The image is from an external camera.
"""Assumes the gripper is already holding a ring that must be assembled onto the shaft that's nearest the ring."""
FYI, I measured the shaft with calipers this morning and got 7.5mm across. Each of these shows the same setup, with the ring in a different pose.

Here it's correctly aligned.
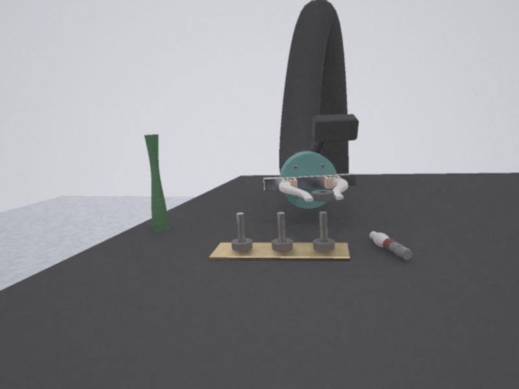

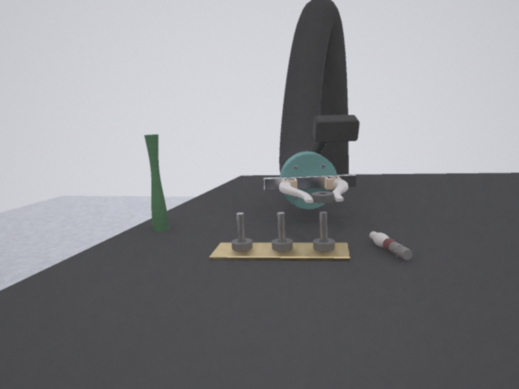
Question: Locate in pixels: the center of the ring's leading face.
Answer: [323, 200]
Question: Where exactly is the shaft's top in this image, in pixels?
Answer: [323, 212]

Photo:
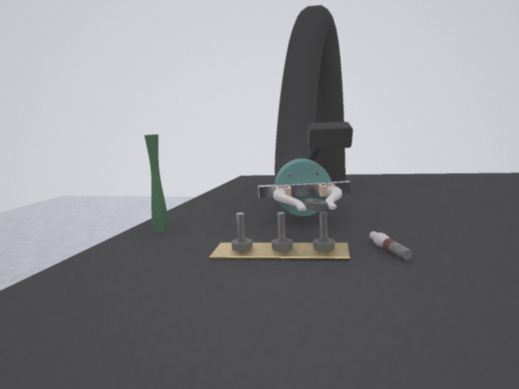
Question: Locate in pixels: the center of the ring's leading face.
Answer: [315, 208]
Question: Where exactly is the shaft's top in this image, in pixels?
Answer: [323, 212]

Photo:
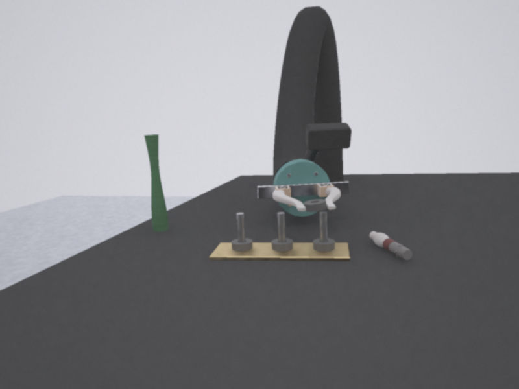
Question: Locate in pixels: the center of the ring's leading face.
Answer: [315, 209]
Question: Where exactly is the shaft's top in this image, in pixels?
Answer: [323, 212]

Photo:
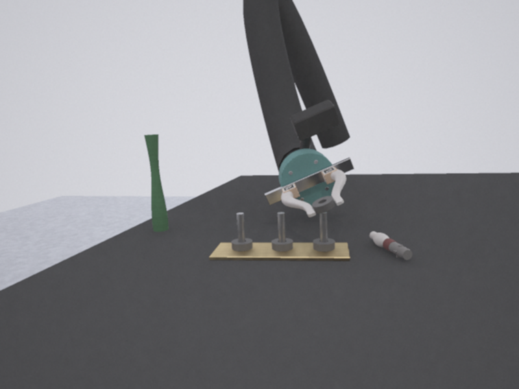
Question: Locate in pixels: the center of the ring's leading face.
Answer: [325, 207]
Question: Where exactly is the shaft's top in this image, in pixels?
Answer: [323, 212]

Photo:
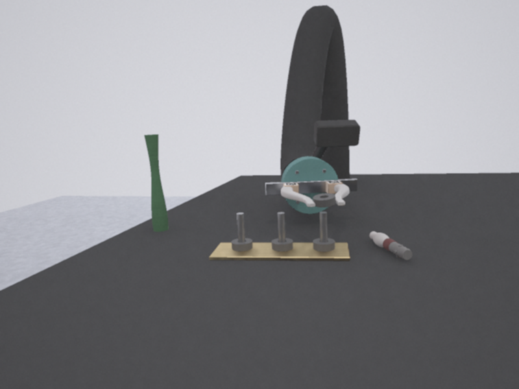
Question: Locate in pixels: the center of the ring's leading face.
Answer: [324, 203]
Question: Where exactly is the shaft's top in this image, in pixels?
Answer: [323, 212]

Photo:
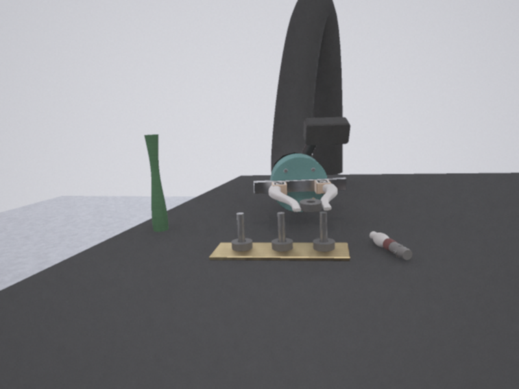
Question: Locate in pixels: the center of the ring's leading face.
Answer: [310, 209]
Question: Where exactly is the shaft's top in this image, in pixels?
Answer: [323, 212]

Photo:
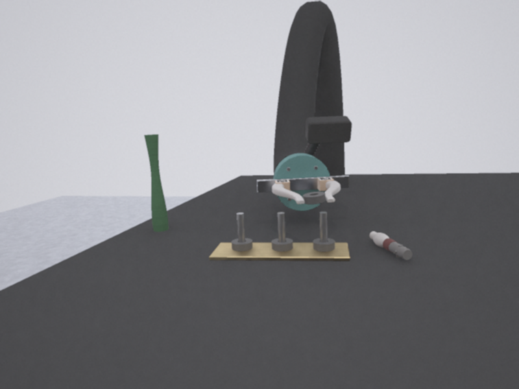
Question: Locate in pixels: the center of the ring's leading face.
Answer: [314, 201]
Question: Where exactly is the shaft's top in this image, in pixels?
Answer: [323, 212]
